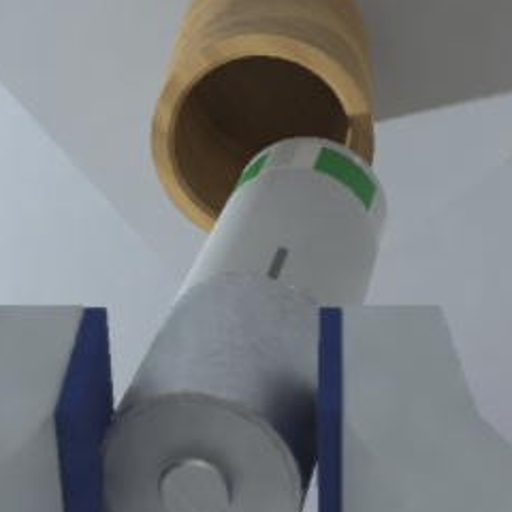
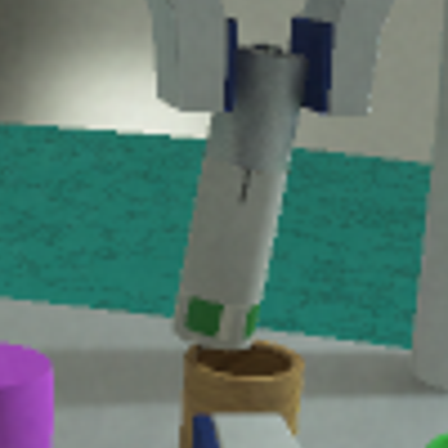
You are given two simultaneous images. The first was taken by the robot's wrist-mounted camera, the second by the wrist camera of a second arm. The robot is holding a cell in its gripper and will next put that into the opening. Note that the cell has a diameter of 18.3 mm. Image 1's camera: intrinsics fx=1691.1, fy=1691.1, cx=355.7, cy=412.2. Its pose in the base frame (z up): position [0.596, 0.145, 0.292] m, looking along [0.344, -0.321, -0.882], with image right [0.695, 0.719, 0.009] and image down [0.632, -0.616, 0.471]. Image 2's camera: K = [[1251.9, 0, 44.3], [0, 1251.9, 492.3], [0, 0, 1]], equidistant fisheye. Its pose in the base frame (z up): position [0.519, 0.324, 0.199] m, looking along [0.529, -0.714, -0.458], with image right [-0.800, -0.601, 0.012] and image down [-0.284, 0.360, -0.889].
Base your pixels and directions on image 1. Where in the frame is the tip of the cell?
[311, 209]

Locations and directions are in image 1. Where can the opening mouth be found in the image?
[262, 144]

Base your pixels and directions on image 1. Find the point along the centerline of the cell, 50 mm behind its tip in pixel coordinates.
[231, 404]

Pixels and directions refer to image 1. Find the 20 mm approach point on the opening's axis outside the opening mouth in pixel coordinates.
[255, 206]

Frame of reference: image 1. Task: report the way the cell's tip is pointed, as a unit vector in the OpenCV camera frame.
[0.13, -0.47, 0.87]

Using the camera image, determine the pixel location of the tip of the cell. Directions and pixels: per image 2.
[211, 337]

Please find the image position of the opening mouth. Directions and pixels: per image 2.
[244, 358]

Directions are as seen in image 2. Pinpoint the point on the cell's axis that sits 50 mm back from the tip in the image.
[254, 118]

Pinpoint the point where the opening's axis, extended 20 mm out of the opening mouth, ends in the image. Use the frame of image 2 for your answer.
[250, 271]

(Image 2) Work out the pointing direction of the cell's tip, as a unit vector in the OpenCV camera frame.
[-0.14, 0.89, 0.43]

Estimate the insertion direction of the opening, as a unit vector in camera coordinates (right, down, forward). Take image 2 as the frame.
[-0.01, 0.89, 0.46]

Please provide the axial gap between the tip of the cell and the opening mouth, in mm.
2 mm

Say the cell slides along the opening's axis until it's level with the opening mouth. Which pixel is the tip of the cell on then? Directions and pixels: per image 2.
[210, 347]

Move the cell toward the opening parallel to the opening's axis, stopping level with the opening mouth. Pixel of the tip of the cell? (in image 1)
[311, 202]

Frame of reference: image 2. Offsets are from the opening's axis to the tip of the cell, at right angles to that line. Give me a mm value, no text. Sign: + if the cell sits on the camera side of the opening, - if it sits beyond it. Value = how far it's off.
-5

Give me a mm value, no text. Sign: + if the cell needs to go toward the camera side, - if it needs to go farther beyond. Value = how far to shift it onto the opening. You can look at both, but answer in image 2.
5

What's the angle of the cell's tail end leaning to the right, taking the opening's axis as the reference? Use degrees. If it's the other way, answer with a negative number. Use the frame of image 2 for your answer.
7.3

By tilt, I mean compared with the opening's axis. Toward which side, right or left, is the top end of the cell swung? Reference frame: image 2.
right

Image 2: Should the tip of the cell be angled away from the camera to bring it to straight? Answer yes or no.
yes

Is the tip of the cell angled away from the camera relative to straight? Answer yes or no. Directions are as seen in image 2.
no

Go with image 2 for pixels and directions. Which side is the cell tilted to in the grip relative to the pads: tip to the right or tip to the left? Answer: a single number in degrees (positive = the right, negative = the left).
-7.7
